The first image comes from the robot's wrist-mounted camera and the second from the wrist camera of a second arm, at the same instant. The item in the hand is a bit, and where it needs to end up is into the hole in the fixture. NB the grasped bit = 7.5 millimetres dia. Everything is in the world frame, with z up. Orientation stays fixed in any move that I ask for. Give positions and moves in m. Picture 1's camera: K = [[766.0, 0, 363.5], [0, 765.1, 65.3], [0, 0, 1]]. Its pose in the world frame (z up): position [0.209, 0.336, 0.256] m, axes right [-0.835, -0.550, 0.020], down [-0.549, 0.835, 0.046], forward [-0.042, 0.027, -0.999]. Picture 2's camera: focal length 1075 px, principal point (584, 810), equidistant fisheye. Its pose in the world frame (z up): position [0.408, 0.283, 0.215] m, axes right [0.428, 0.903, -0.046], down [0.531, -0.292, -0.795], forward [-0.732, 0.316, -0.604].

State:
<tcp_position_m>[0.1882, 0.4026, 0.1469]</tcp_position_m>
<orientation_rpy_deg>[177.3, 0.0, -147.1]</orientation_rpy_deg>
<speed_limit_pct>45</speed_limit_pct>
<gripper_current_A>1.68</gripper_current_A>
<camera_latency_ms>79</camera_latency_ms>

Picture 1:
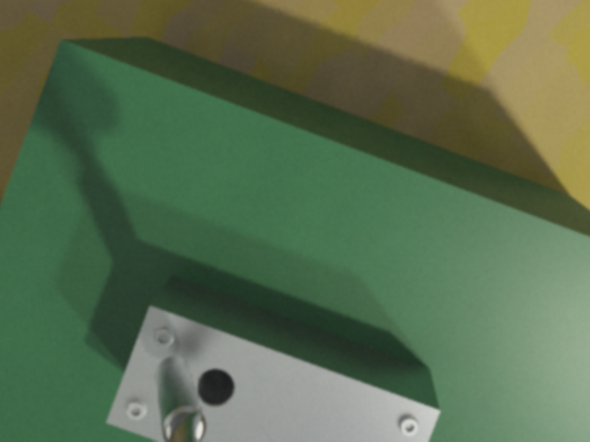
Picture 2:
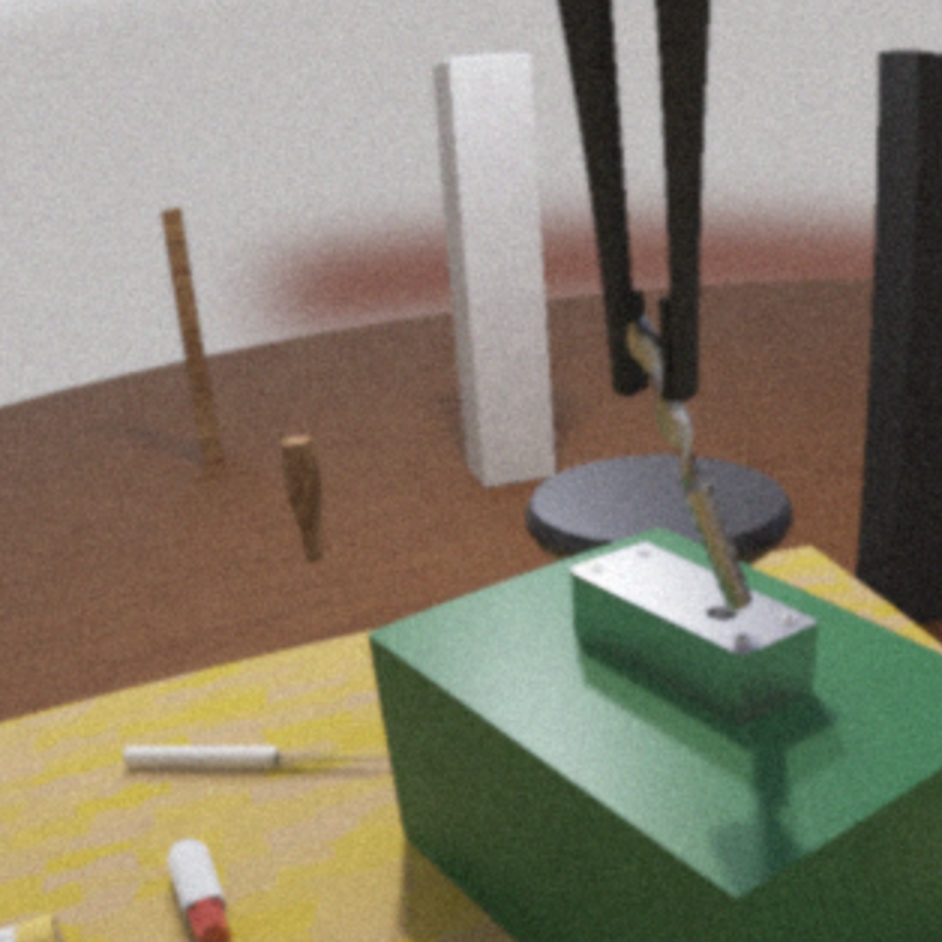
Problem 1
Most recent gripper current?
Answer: 1.68 A
